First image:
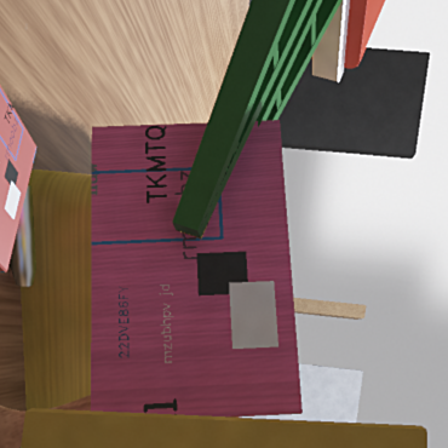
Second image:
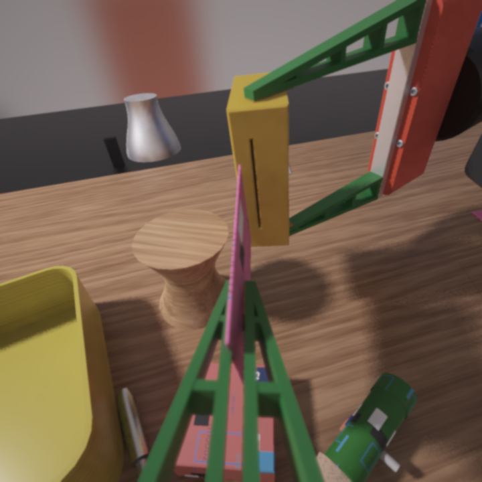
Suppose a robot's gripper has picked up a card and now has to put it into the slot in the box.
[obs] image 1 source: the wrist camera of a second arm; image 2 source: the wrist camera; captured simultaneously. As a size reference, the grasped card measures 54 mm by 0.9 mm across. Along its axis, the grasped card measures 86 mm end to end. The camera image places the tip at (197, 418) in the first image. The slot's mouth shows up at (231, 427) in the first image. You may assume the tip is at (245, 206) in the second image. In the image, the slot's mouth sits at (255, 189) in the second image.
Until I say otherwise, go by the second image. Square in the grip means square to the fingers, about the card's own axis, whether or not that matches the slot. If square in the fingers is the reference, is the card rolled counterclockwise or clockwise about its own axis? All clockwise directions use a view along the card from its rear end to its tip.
Counterclockwise
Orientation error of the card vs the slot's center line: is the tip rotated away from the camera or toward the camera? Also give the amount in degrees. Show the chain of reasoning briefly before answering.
Tip at (245, 206)
50 mm back along its center line: (242, 285)
If it were straight, that would be at (240, 279)
The difference has a component of 6.8 px away from the camera
At about 1.45 px/mm, that's 6.8 / 1.45 = 4.7 mm
Its rear end leans asin(4.7 / 50) = 5° that way, so its tip points toward the camera
Answer: Toward, 5 deg
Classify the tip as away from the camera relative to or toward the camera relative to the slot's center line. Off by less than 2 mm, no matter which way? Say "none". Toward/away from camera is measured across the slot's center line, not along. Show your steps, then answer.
The second image: tip at (245, 206), slot at (255, 189)
The first image: tip at (197, 418), slot at (231, 427)
Let g be the gap along the axis, d the offset away from the second image's camera, and s the offset to the right in the second image
s ≈ -5.0 mm
In the second image it looks 9.4 mm out along the axis: 0.56 g + 0.83 d + 0.02 s = 9.4
In the first image it looks 1.8 mm out along the axis: 0.99 g - 0.02 d + 0.13 s = 1.8
Solving: g = 2.7 mm, d = 9.6 mm
Answer: Away
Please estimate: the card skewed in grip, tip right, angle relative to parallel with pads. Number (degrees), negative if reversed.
0
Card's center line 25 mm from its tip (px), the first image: (193, 325)
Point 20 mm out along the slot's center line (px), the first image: (235, 348)
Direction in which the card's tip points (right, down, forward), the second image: [0.03, -0.76, 0.64]
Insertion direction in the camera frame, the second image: [0.05, -0.70, 0.71]
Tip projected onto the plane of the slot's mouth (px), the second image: (245, 203)
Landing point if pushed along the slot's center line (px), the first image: (196, 429)
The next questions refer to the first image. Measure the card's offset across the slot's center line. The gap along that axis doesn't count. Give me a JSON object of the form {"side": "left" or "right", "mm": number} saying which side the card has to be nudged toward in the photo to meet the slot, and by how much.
{"side": "right", "mm": 8.7}
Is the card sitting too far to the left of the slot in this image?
Yes
